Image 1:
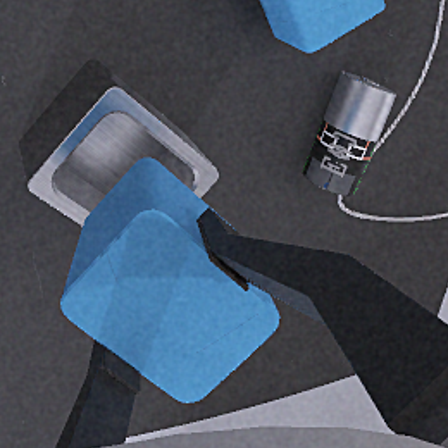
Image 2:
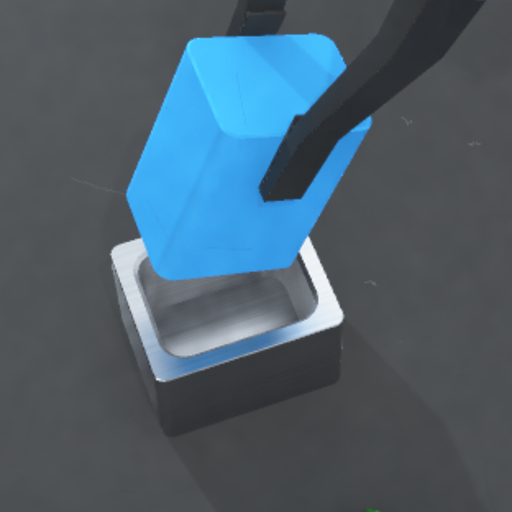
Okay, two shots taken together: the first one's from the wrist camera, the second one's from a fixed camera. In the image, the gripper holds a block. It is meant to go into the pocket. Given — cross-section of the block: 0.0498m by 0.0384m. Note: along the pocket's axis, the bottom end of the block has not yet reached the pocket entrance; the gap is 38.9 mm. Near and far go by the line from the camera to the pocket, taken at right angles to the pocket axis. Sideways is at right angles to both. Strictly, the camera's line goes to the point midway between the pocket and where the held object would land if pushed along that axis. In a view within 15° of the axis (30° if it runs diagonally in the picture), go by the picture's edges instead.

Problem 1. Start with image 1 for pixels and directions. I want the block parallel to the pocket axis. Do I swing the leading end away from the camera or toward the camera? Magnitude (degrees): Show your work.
Leading end at (161, 232)
50 mm back along its center line: (168, 286)
If it were straight, that would be at (211, 316)
The difference has a component of 40.0 px toward the camera
At about 2.39 px/mm, that's 40.0 / 2.39 = 16.7 mm
Its tail end leans asin(16.7 / 50) = 20° that way, so its leading end points away from the camera
Answer: 20° toward

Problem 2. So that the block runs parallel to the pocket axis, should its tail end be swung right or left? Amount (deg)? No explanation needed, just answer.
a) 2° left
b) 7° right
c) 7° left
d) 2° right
b

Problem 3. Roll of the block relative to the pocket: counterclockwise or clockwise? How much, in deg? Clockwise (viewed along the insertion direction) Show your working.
Across its leading end, its midline runs from (128, 266) to (195, 196)
Matched to the pocket, that would run from (128, 266) to (195, 196)
So it's rolled about 0°
Answer: 0°

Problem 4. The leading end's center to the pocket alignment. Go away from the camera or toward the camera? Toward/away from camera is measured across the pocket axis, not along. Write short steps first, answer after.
Image 1: leading end at (161, 232), pocket at (127, 181)
Image 2: leading end at (210, 227), pocket at (225, 284)
Let g be the gap along the axis, d the offset away from image 1's camera, and s the offset to the right in image 1
s ≈ 1.5 mm
In image 1 it looks 22.8 mm out along the axis: 0.51 g + 0.86 d - 0.01 s = 22.8
In image 2 it looks -3.6 mm across the axis (right is positive): -1.0 d - 0.08 s = -3.6
Solving: g = 38.9 mm, d = 3.5 mm
Answer: toward

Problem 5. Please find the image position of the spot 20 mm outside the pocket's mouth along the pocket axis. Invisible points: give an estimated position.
(140, 203)

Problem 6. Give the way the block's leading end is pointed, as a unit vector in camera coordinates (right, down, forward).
[0.00, -0.21, 0.98]

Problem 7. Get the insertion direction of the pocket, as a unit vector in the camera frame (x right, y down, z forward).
[-0.27, -0.43, 0.86]

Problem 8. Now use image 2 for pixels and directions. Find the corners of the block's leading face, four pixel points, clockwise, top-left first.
(123, 188), (257, 177), (295, 266), (159, 281)

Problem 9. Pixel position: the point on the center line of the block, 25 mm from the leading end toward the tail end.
(233, 178)

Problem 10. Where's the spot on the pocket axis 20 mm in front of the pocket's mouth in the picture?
(223, 253)

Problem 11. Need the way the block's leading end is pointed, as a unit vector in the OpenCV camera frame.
[-0.31, 0.60, 0.74]

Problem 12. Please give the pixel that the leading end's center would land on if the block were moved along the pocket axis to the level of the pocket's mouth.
(215, 287)

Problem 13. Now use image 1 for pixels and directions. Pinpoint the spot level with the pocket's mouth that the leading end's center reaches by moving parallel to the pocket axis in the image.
(134, 185)

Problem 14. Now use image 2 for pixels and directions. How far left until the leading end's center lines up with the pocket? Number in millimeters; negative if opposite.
-3.6

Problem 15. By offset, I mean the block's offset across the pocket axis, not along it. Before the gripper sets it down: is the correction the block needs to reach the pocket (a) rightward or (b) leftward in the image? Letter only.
a
